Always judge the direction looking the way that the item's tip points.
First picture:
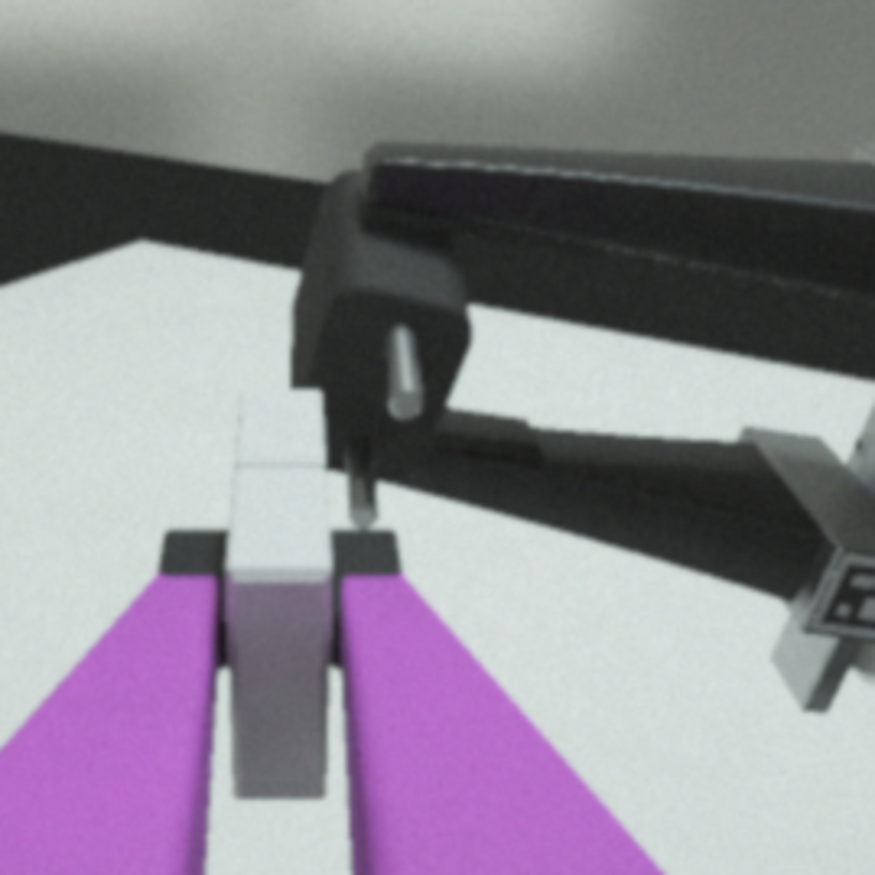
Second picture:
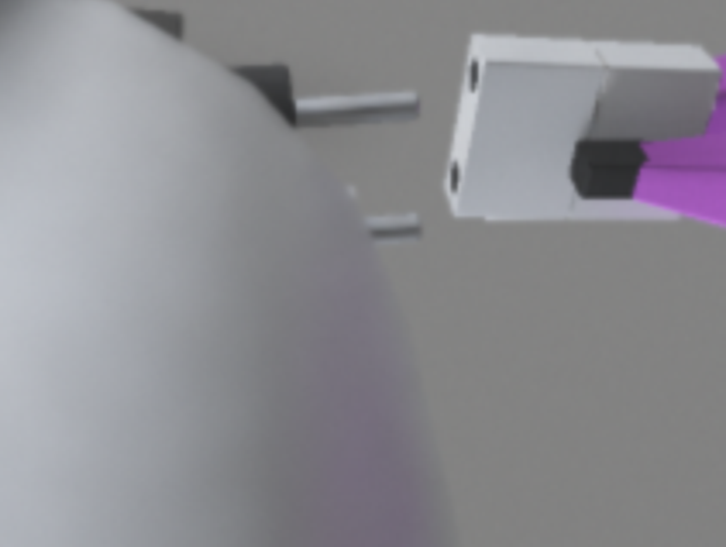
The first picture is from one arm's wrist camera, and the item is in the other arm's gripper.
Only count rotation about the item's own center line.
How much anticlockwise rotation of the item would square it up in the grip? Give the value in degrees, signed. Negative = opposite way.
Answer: -5.0
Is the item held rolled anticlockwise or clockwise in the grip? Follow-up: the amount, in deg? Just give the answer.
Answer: 5.0° anticlockwise
